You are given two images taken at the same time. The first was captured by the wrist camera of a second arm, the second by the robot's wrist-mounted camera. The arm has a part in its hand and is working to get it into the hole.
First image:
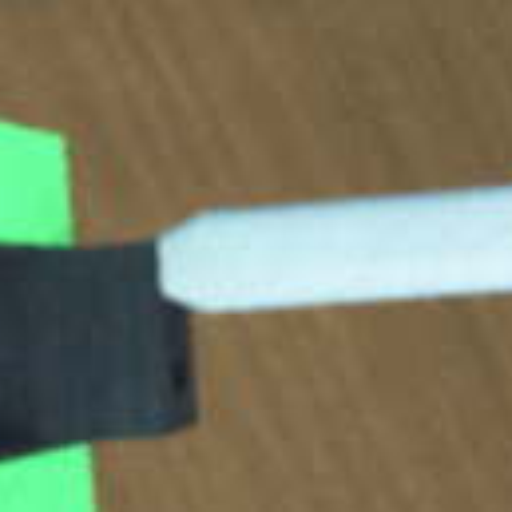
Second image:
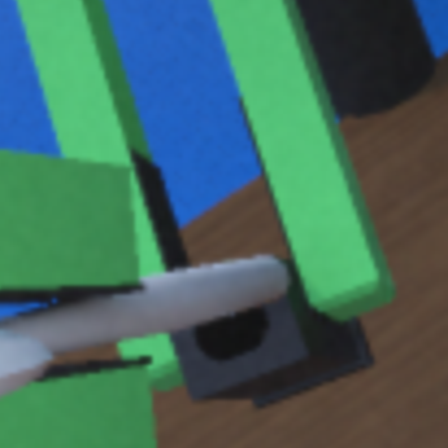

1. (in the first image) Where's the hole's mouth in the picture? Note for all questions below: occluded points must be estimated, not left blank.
x=175, y=337

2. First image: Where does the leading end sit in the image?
x=162, y=265

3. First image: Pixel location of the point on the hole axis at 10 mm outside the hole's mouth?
x=280, y=329

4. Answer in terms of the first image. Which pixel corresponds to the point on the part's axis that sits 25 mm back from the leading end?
x=445, y=242

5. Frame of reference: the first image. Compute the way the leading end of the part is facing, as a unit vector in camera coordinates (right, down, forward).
[-0.98, 0.06, 0.18]

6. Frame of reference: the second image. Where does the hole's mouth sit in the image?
x=231, y=329

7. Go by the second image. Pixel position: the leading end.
x=262, y=278

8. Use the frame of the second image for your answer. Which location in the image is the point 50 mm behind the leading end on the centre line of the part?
x=152, y=305

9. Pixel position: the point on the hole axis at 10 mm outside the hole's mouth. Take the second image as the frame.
x=209, y=326

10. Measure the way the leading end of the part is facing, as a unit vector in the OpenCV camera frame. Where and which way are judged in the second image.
[0.29, -0.12, 0.95]

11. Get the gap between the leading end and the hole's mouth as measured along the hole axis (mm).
0.4 mm

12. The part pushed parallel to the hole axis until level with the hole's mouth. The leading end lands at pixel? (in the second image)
x=263, y=278

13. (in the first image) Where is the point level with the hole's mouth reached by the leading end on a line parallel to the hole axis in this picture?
x=158, y=266

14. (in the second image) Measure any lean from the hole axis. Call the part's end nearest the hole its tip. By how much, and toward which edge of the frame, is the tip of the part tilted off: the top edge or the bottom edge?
6° toward the top edge

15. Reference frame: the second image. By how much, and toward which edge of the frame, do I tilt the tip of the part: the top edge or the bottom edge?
6° toward the bottom edge

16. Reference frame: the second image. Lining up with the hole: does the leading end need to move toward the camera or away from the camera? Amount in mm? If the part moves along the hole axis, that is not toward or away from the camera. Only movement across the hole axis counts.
away, 3.3 mm

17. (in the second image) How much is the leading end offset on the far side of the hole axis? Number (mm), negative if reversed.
-3.3

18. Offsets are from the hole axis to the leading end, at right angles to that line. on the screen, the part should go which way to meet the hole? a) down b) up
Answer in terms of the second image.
a

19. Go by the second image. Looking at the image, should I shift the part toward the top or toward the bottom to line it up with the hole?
Shift it toward the bottom of the image.

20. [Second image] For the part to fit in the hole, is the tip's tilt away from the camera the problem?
Yes

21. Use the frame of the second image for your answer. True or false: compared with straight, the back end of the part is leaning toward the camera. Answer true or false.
true

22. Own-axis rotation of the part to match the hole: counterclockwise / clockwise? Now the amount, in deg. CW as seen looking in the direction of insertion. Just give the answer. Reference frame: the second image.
counterclockwise, 16 deg

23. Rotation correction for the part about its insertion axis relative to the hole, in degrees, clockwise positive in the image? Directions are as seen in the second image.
-16

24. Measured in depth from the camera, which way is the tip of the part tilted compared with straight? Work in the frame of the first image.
Toward the camera

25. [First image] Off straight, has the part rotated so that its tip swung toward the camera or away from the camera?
Toward the camera

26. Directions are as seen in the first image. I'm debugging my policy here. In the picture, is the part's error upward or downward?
Upward
